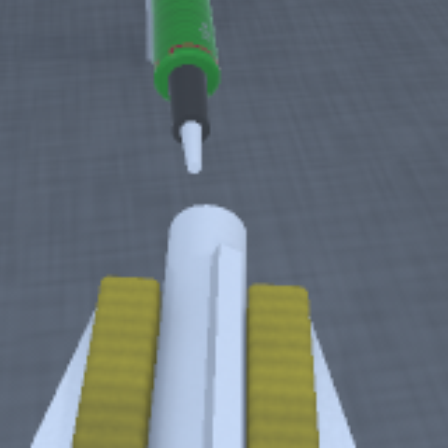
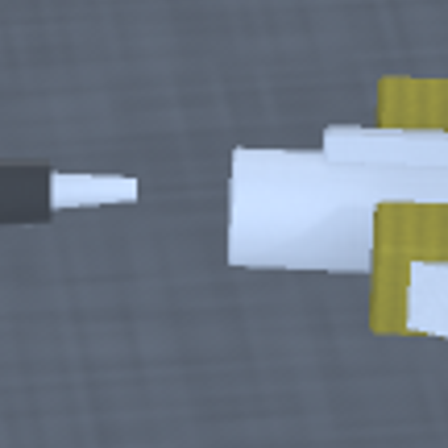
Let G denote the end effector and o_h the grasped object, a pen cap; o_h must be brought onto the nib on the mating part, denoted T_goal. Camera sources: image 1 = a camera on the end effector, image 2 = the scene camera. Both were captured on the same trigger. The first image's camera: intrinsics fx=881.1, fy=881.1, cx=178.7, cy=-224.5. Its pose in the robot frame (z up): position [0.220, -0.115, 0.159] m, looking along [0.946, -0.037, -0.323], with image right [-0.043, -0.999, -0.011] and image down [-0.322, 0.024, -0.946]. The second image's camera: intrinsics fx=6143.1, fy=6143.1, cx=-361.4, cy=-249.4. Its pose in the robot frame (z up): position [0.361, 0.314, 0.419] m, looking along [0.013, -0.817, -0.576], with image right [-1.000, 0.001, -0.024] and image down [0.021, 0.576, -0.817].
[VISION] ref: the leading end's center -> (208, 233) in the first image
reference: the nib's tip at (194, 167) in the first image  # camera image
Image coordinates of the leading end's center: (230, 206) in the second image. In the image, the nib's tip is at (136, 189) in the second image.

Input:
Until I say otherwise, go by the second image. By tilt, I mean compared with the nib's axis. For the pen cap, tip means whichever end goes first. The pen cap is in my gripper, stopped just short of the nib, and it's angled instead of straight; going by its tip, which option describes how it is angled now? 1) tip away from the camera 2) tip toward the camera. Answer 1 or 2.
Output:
1
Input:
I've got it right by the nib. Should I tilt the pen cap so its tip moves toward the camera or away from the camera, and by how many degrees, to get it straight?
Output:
Tip toward the camera, 5.3°
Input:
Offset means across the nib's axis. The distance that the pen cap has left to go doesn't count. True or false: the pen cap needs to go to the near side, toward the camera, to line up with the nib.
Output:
True
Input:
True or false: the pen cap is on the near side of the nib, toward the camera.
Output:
False
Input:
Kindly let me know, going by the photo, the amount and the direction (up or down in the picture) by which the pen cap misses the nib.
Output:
Down, 1.8 mm
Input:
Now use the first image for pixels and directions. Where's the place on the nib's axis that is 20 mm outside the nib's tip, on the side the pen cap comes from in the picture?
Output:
(204, 286)
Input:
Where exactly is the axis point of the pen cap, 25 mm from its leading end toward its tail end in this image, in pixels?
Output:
(199, 414)
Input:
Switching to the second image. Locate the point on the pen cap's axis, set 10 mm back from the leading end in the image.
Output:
(340, 212)
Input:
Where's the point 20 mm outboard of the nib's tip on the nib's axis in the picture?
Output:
(356, 184)
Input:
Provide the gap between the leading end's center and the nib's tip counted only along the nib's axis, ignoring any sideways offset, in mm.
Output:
8.7 mm
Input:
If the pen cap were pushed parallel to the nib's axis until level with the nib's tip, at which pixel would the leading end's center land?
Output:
(135, 208)
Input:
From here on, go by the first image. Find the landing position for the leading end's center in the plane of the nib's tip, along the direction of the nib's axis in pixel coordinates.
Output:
(203, 186)
